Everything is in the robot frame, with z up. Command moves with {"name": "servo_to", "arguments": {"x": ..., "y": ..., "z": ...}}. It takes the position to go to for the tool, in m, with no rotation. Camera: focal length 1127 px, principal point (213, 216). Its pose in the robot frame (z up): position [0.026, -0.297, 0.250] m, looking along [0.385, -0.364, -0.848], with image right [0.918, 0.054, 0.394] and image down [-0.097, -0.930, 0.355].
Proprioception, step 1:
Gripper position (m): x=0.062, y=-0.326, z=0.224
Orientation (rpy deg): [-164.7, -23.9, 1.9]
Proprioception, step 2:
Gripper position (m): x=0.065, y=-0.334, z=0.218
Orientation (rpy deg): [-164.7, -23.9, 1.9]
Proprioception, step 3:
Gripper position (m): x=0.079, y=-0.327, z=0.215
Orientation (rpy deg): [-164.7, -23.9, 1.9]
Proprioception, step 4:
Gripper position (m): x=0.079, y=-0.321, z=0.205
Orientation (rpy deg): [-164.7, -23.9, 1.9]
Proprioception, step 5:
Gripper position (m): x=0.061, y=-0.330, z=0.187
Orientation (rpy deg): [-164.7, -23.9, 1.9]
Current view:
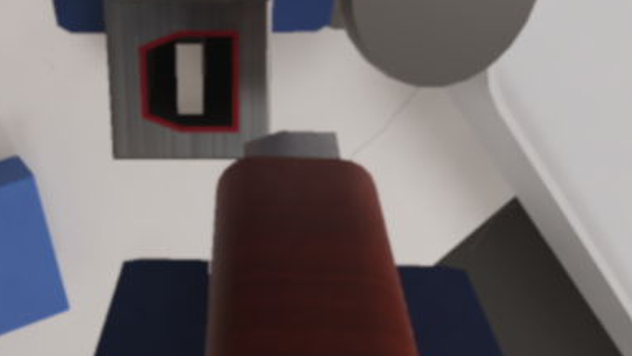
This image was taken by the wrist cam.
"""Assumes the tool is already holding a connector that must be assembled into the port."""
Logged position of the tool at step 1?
x=0.062, y=-0.326, z=0.224

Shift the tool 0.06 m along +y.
{"name": "servo_to", "arguments": {"x": 0.061, "y": -0.270, "z": 0.187}}

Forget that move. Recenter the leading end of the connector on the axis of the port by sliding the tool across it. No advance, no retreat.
{"name": "servo_to", "arguments": {"x": 0.053, "y": -0.326, "z": 0.184}}
